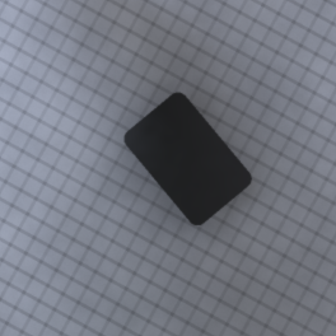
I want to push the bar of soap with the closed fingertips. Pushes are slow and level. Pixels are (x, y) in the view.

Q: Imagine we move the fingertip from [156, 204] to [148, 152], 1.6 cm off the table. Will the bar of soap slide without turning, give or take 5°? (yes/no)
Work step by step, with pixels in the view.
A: In the view, it goes mostly up.
The center of mass is at [188, 159].
The push's line passes left of the center of mass.
Pushing up, left of the center of mass, turns it clockwise.
Answer: no
